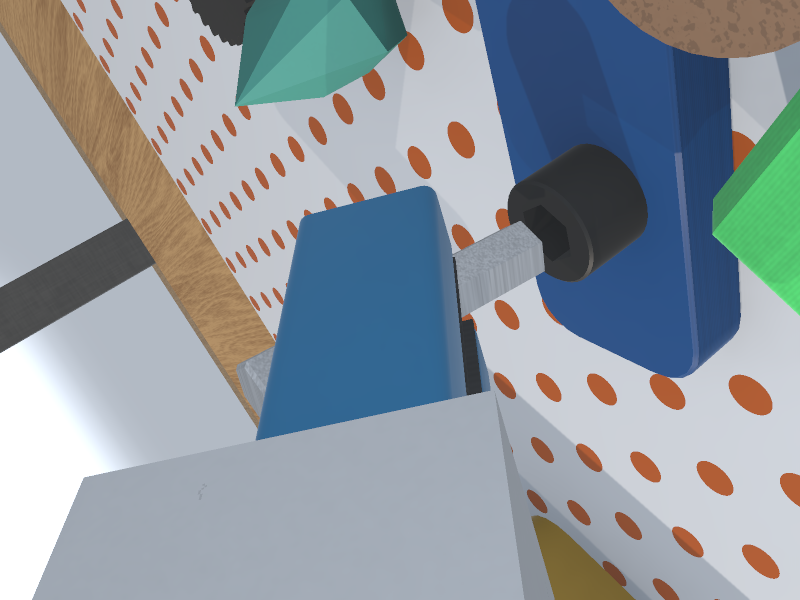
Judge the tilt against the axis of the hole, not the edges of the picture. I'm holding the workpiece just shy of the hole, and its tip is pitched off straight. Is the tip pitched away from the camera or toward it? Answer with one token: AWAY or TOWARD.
AWAY
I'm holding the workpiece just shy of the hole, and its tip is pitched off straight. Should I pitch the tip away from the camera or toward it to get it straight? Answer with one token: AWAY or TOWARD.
TOWARD
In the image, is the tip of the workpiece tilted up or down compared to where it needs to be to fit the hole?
down
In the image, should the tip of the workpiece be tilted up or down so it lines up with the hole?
up
